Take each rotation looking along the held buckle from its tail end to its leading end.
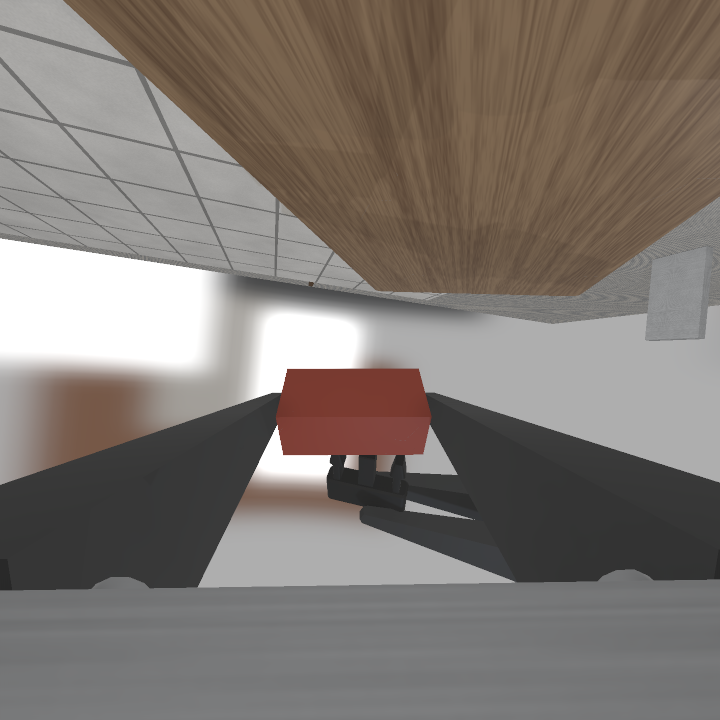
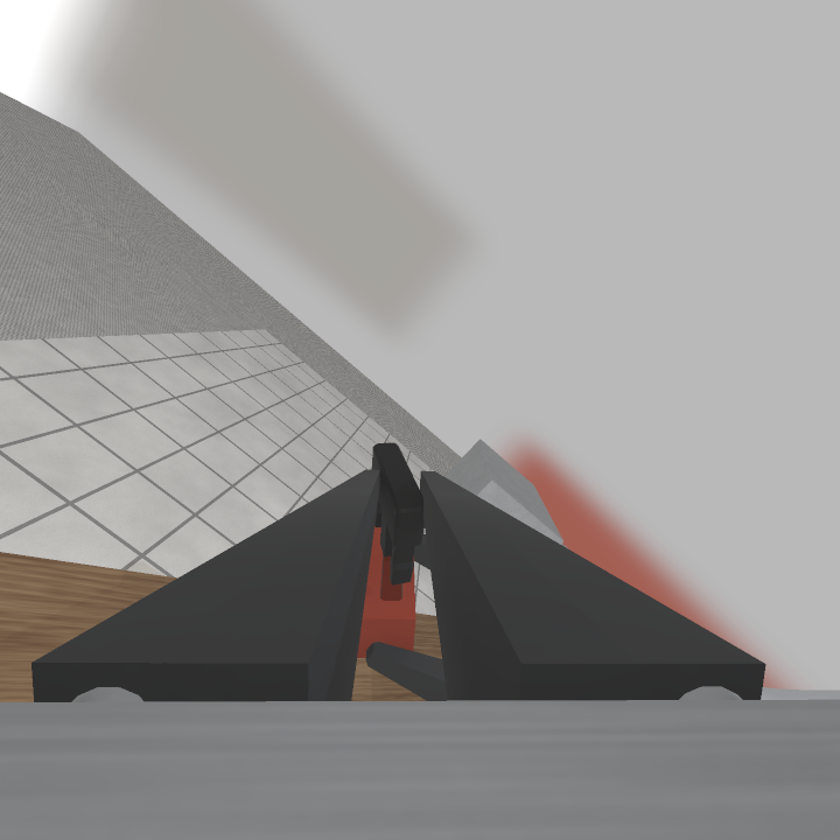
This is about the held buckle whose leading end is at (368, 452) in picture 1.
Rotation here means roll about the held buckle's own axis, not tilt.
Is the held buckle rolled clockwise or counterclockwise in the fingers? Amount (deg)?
Counterclockwise, 15°
